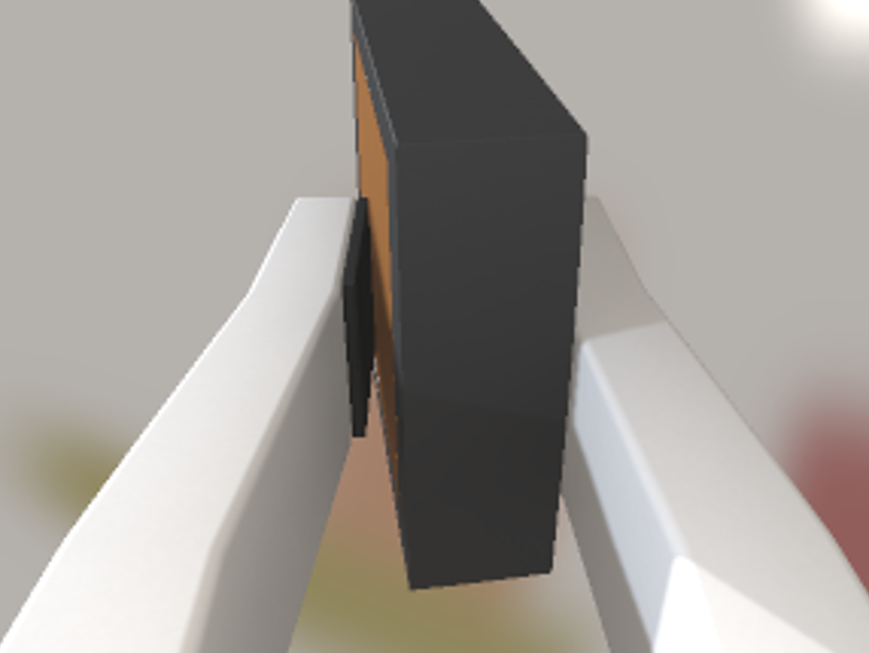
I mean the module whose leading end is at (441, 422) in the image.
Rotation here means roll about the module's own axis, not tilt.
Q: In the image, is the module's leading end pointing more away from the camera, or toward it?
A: away
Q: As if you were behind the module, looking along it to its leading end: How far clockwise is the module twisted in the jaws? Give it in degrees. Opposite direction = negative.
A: -8.8
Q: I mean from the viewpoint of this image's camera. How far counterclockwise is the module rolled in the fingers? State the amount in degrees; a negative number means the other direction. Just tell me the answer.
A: 8.8
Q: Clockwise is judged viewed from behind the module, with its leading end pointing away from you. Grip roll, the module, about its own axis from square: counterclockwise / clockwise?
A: counterclockwise
